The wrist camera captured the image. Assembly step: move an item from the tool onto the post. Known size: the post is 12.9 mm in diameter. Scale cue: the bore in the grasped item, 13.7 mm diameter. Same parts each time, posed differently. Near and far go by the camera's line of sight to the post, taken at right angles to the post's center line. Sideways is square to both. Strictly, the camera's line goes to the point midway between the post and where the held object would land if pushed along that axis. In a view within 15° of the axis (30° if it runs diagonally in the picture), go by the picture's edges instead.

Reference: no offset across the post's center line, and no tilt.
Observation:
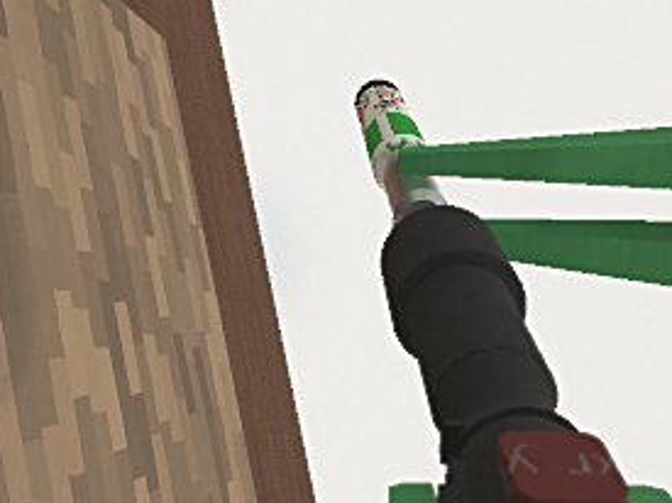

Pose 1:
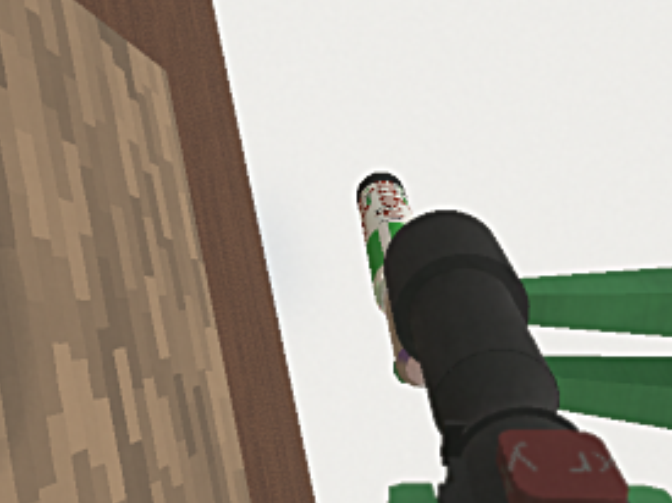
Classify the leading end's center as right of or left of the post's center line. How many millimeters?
Right, 9.7 mm
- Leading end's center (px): (442, 264)

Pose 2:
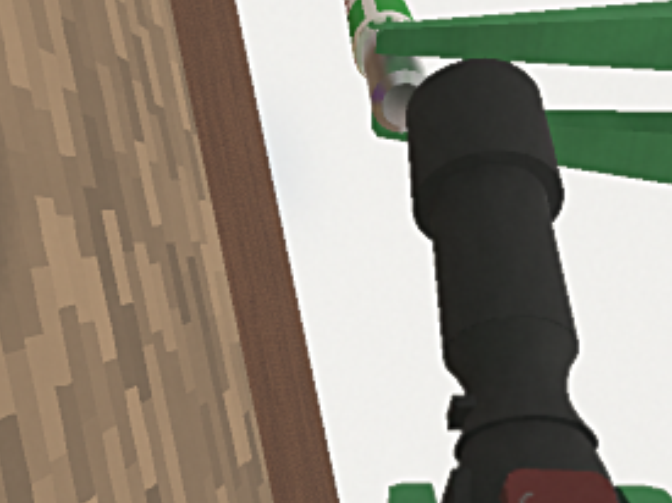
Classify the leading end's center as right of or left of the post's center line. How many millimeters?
Right, 11.0 mm
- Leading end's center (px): (472, 112)
